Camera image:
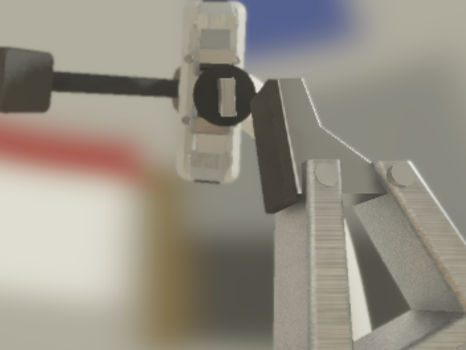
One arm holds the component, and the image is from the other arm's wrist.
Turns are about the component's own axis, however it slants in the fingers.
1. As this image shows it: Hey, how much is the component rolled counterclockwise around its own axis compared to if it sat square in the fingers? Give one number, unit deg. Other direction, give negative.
+5
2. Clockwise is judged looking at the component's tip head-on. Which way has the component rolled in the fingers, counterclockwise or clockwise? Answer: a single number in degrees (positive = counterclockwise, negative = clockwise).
+5
